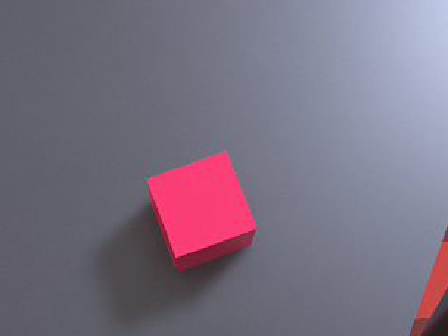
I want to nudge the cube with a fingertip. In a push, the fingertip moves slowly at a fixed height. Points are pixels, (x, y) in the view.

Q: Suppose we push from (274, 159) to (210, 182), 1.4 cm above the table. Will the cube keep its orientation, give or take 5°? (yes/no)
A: no
